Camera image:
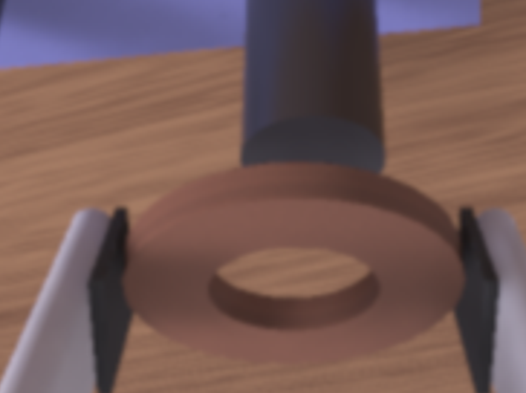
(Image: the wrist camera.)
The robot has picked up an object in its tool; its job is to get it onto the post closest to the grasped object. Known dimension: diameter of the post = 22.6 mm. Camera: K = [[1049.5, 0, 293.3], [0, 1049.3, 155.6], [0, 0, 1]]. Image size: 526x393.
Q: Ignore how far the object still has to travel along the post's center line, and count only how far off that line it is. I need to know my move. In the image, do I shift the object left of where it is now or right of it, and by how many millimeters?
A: Right of it, 3.0 mm
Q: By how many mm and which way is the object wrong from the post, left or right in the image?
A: 3.0 mm left
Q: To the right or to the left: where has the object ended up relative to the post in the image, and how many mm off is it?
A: To the left, 3.0 mm
